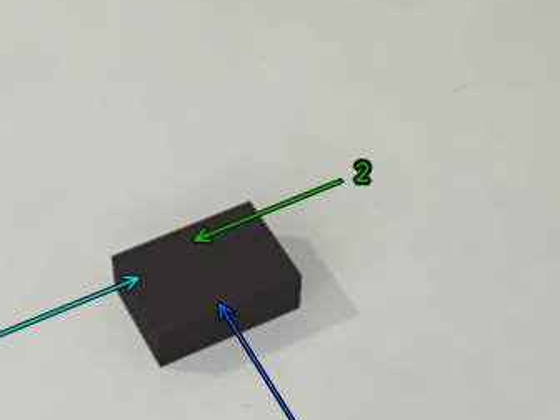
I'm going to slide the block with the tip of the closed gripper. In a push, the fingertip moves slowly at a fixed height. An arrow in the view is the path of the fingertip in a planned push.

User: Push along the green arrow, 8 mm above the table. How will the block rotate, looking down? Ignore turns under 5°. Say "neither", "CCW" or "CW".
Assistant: CCW
